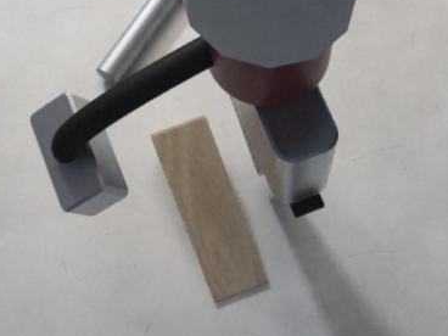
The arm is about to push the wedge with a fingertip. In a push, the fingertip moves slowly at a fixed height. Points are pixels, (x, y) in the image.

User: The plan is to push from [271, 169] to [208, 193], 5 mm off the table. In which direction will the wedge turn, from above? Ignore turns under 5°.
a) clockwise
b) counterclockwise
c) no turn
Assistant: c
